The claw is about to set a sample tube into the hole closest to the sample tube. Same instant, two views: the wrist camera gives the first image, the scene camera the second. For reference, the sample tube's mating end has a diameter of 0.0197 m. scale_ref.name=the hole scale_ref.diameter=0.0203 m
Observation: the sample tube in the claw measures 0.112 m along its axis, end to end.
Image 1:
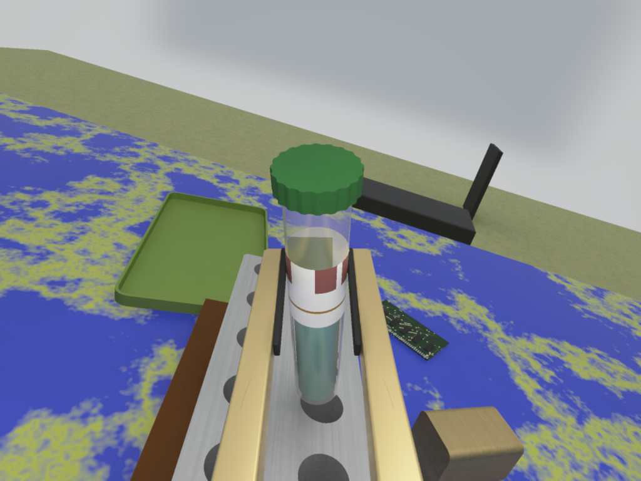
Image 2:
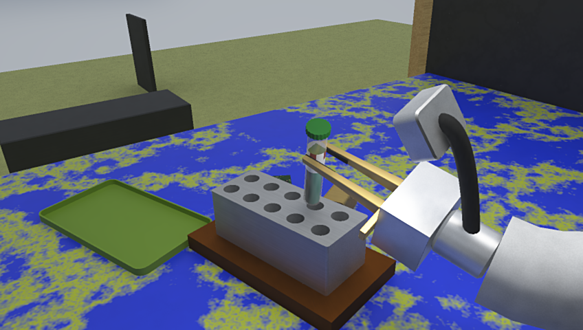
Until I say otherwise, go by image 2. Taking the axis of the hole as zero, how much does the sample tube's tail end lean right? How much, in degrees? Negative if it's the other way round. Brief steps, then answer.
Lower end at [312, 199]
50 mm back along its center line: [314, 169]
If it were straight, that would be at [312, 159]
The difference has a component of 2.6 px right
At about 0.93 px/mm, that's 2.6 / 0.93 = 2.8 mm
Its tail end leans asin(2.8 / 50) = 3° that way, so its lower end points left
Final answer: 3
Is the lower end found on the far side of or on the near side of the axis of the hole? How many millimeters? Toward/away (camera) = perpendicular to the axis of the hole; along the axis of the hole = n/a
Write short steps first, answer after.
Image 2: lower end at [312, 199], hole at [315, 205]
Image 1: lower end at [317, 384], hole at [321, 404]
Let g be the gap along the axis, d the offset away from image 2's camera, and s the offset to the right in image 2
s ≈ -3.6 mm
In image 2 it looks 7.1 mm out along the axis: 0.85 g + 0.52 d = 7.1
In image 1 it looks -4.9 mm across the axis (right is positive): 0.56 d + 0.83 s = -4.9
Solving: g = 10.4 mm, d = -3.4 mm
Final answer: Near side, 3.4 mm
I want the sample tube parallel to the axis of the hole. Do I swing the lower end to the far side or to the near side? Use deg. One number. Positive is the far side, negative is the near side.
-21
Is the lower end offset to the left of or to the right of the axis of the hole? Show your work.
Lower end at [312, 199], hole at [315, 205]
Gap along the axis ≈ 10.4 mm
Pushed straight in, it lands at [312, 207]
Its miss has a component of 3.2 px left
Scale that way ≈ 0.87 px/mm
Offset = 3.2 / 0.87 = 3.7 mm
Final answer: Left
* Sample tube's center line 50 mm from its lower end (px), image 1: [317, 314]
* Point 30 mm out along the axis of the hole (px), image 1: [339, 354]
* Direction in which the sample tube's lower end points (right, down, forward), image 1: [0.00, 0.75, 0.66]
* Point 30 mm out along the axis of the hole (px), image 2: [315, 182]
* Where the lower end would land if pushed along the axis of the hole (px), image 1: [311, 400]
